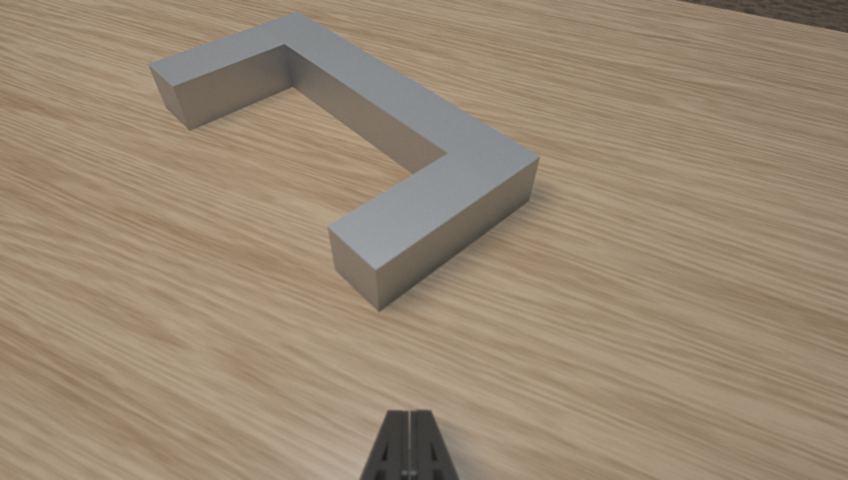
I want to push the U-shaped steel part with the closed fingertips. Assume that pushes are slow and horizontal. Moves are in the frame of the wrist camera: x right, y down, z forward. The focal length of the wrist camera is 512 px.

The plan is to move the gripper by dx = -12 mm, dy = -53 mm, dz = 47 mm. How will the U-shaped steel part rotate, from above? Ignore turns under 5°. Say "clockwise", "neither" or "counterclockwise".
neither
